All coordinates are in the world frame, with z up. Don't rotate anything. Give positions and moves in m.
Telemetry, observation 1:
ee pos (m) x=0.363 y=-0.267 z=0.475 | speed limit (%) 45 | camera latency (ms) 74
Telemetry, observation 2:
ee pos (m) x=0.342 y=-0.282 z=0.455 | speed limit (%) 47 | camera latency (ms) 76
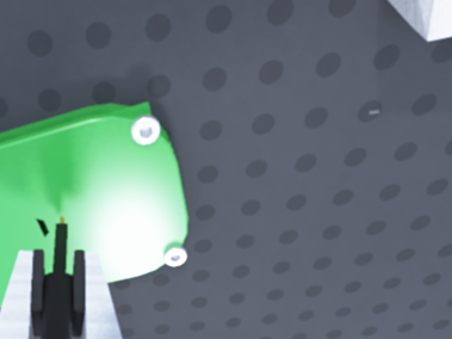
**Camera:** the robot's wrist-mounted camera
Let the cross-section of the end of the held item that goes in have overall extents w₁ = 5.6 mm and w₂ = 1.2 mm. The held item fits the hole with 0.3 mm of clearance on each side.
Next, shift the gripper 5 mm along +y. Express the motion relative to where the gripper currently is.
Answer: x=0.000 y=0.005 z=0.000
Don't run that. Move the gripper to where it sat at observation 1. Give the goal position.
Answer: x=0.363 y=-0.267 z=0.475
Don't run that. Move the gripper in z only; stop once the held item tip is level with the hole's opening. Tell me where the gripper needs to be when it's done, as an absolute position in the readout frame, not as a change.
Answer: x=0.342 y=-0.282 z=0.452
